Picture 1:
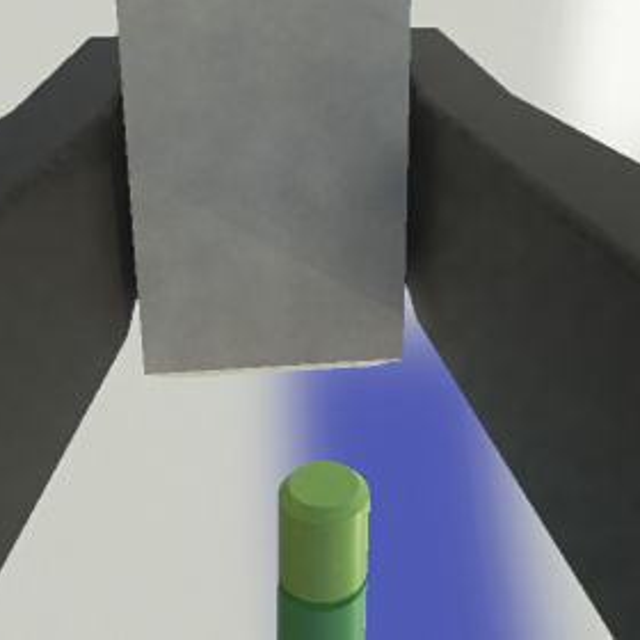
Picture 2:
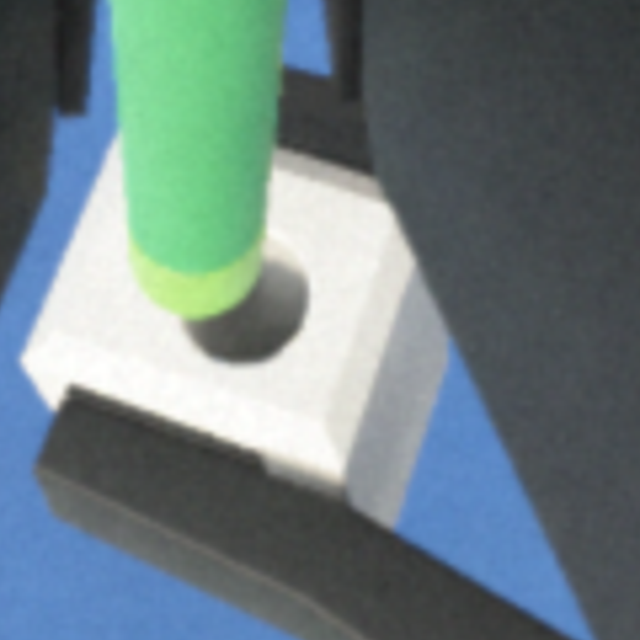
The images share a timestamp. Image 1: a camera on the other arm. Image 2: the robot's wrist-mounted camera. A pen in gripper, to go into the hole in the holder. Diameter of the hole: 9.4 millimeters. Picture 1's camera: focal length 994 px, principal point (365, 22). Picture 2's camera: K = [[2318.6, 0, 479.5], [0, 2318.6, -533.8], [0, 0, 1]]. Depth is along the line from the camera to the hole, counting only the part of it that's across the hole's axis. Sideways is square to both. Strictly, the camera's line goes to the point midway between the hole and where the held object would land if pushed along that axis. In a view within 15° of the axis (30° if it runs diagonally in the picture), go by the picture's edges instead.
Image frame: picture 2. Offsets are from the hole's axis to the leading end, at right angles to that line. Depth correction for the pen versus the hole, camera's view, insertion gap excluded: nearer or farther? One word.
farther
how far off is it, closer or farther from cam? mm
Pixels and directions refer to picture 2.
closer, 2.0 mm
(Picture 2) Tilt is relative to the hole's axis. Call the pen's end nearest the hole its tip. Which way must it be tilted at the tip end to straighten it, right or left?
right
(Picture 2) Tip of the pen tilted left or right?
Left
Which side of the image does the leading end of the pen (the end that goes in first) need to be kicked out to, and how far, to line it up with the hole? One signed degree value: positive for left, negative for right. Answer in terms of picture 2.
-6°
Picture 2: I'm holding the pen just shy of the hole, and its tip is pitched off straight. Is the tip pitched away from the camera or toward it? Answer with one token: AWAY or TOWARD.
AWAY
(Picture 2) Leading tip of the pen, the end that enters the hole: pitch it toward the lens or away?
Toward the lens
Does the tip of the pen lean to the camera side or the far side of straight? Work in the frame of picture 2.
It leans to the far side, by 3°.
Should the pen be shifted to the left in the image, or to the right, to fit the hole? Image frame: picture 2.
It should be shifted to the right.
